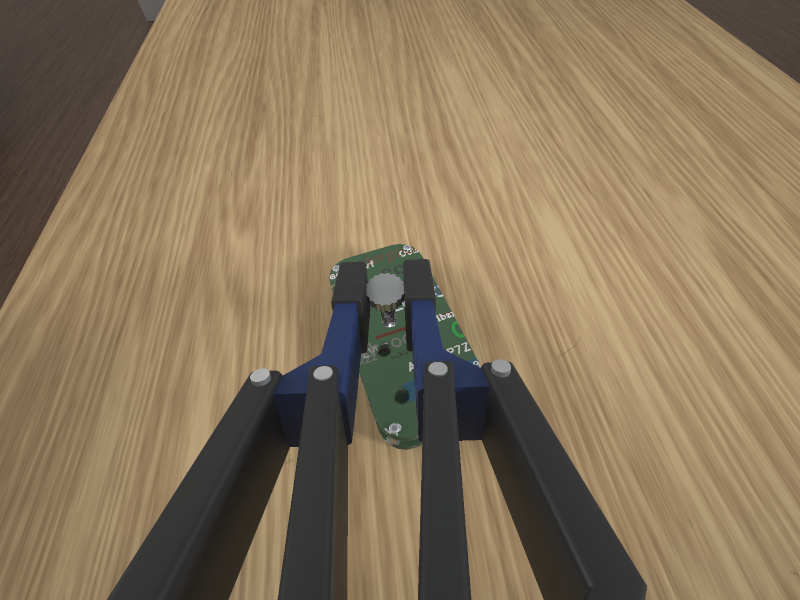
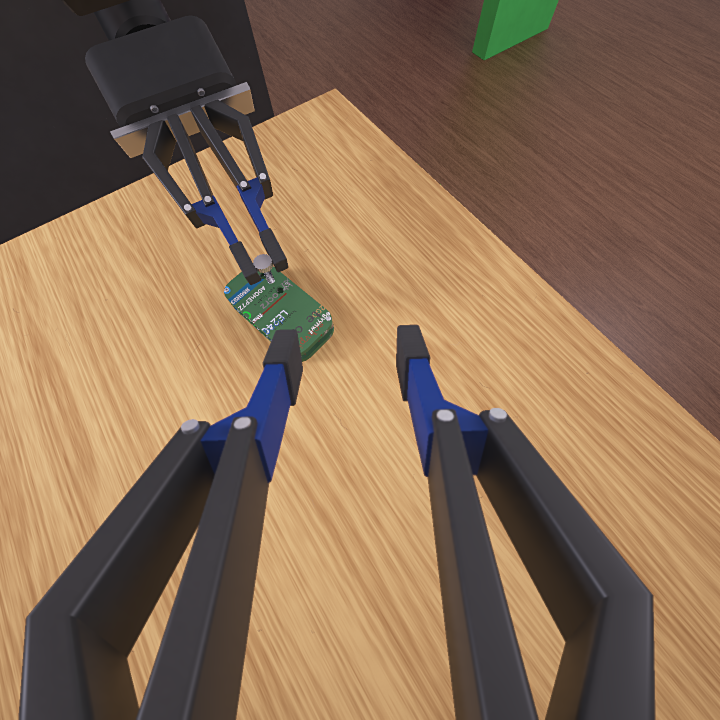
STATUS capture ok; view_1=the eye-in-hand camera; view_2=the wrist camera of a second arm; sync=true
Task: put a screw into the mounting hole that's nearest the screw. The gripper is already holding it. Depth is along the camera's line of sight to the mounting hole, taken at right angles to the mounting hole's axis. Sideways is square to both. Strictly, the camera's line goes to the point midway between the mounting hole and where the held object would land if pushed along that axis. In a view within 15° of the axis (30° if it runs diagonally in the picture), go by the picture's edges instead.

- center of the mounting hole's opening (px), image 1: (383, 349)
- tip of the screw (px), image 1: (389, 321)
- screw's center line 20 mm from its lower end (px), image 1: (385, 294)
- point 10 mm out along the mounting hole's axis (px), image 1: (382, 338)
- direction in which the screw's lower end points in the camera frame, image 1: [0.04, 0.55, 0.83]
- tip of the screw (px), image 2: (271, 280)
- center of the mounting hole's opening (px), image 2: (279, 289)
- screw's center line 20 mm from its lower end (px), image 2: (263, 264)
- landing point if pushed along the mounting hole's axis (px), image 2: (277, 293)
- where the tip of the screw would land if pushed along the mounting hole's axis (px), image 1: (391, 343)
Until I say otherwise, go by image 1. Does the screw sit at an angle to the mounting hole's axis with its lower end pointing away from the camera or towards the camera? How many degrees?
away, 1°
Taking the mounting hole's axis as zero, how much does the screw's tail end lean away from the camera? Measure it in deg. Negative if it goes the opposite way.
-1
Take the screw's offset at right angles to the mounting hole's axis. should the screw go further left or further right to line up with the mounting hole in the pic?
further left
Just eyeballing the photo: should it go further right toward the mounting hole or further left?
It should go further left.
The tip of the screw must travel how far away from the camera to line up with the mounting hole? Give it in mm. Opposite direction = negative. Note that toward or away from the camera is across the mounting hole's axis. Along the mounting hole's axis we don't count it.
-2.2
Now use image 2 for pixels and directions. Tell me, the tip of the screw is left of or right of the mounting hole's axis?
left
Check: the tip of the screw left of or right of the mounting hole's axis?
left
